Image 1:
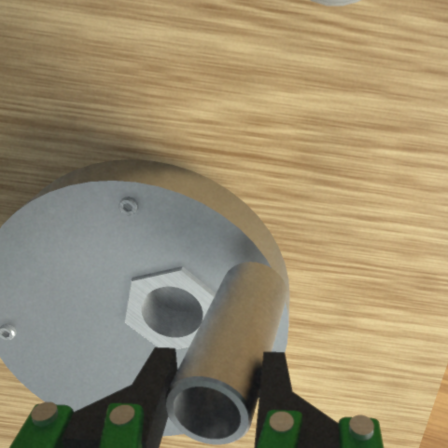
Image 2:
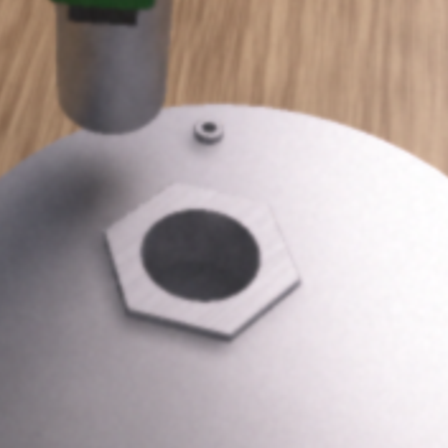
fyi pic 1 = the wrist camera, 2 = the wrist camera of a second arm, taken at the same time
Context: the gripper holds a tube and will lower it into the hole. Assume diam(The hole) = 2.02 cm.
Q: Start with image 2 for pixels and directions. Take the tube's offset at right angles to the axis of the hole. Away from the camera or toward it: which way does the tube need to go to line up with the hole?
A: toward
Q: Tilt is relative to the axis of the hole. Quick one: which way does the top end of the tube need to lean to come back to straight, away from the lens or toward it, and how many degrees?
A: Away from the lens, 8°
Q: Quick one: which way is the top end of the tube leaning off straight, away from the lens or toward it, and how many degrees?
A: Toward the lens, 8°
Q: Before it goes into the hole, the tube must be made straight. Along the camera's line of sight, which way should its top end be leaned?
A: Away from the camera
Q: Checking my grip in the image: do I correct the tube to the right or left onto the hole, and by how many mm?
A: Right, 17 mm
